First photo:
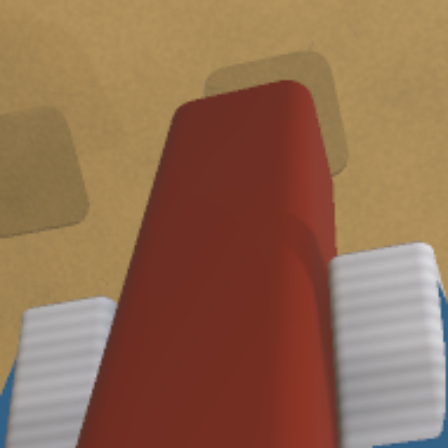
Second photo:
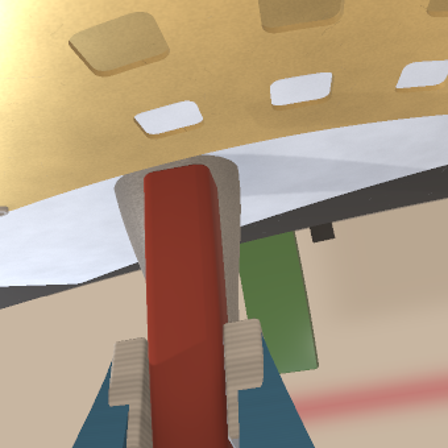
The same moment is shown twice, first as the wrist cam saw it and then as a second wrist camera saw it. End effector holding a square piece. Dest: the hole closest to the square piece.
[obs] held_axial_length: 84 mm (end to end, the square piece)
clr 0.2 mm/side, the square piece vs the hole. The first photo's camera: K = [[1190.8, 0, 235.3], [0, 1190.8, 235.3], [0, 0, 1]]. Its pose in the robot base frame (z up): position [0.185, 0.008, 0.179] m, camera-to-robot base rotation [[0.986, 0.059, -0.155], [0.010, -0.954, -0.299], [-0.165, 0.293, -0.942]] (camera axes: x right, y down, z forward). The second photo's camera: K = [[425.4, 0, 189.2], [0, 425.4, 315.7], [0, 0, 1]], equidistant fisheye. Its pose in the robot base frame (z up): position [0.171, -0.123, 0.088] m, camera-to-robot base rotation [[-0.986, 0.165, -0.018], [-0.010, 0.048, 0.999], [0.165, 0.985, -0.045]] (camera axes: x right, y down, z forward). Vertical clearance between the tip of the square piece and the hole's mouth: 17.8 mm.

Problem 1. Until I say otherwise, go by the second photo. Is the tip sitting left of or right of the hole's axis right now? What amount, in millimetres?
Right, 0.2 mm

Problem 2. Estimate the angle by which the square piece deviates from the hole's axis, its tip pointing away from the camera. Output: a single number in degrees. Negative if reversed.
9

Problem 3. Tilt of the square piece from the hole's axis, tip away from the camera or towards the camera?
Away

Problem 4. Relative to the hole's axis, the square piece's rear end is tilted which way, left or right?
Left
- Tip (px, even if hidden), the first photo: (253, 155)
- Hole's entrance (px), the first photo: (276, 122)
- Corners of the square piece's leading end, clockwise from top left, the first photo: (170, 108), (304, 78), (333, 201), (205, 228)
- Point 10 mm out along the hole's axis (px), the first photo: (264, 140)
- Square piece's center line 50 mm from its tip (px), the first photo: (226, 408)
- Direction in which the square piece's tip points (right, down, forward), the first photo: [0.05, -0.43, 0.90]
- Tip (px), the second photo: (181, 182)
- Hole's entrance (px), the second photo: (170, 121)
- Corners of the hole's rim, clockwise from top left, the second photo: (129, 116), (193, 98), (206, 126), (150, 141)
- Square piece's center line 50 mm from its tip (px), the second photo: (192, 389)
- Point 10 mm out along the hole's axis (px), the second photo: (176, 154)
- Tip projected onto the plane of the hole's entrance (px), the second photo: (170, 121)
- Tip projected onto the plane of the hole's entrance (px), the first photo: (274, 123)

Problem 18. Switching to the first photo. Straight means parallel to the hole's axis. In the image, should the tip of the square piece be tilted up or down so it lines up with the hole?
down

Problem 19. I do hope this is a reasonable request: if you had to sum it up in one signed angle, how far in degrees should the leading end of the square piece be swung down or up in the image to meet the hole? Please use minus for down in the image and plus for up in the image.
-8°

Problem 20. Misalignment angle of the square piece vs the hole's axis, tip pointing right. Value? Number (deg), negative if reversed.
-6

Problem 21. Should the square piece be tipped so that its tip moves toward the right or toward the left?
Its tip should move toward the right.
